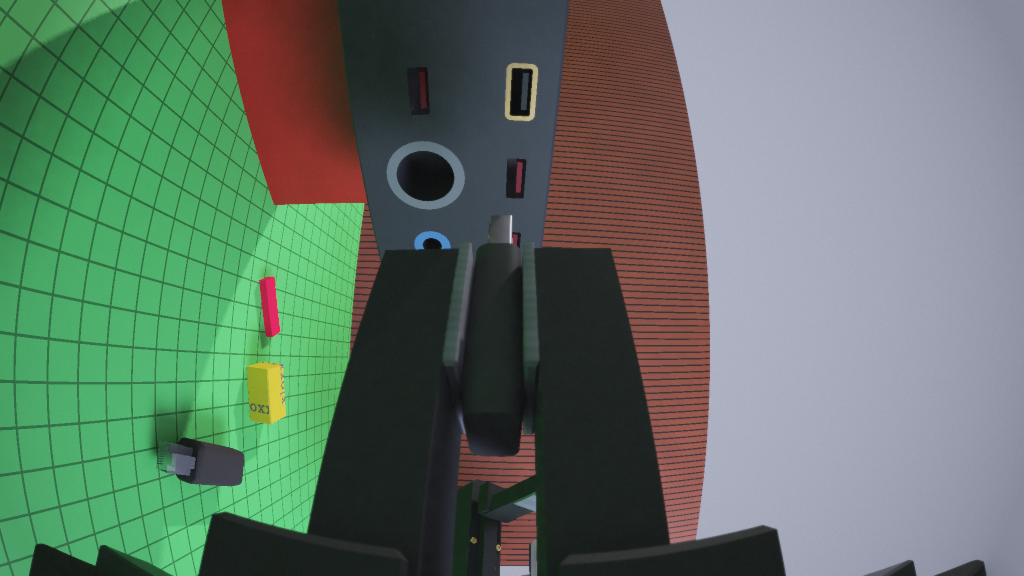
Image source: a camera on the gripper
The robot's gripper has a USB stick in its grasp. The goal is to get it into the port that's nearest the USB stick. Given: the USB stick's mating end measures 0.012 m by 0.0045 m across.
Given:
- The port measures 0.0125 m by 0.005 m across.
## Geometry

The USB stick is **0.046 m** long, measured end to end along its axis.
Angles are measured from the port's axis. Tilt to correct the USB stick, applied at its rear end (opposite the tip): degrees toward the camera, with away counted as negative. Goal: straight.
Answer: -4°
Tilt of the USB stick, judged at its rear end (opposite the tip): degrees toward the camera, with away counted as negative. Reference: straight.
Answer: 4°
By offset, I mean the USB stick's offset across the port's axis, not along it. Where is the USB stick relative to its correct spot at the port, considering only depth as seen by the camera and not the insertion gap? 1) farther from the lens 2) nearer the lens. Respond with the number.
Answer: 2
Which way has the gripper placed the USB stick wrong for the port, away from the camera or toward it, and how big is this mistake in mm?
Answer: Toward the camera, 1 mm.
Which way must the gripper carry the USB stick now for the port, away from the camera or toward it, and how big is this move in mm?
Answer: Away from the camera, 1 mm.
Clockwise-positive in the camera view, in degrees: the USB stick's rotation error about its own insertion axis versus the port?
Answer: -3°
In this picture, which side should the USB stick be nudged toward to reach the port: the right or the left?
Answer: It should be nudged toward the right.
